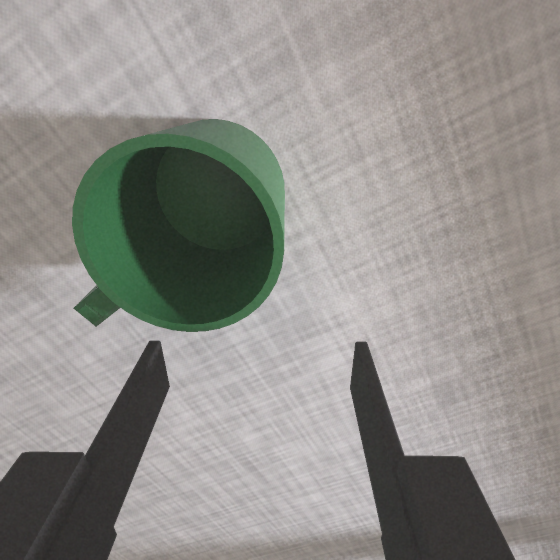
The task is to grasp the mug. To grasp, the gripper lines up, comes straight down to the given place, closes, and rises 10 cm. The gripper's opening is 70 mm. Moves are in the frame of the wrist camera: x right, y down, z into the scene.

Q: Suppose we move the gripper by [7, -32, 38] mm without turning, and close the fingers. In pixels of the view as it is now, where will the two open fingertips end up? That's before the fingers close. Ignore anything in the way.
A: [205, 279] and [350, 279]

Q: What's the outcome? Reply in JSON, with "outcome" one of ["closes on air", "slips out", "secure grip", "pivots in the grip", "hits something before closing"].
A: {"outcome": "hits something before closing"}
